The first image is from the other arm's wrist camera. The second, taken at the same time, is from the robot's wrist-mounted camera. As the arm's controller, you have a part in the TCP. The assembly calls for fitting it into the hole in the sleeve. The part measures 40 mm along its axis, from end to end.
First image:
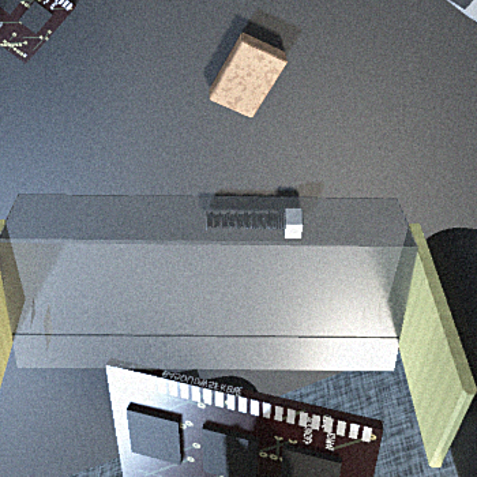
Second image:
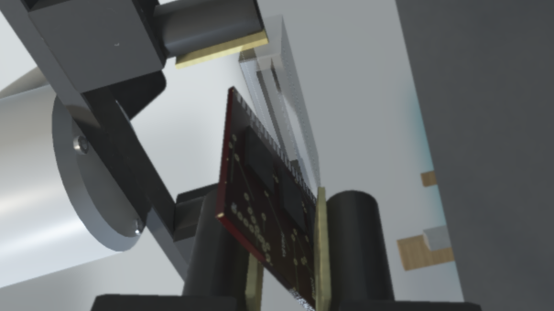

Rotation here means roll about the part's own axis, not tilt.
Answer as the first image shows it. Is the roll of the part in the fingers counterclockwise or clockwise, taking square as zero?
Clockwise

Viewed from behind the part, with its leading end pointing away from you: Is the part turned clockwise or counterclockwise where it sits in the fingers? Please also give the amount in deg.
Counterclockwise, 29.5 degrees

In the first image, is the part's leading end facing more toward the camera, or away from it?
Toward

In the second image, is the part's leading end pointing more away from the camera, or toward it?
Away

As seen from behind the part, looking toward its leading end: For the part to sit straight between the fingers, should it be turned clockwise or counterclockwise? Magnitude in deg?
Clockwise, 29.5 degrees
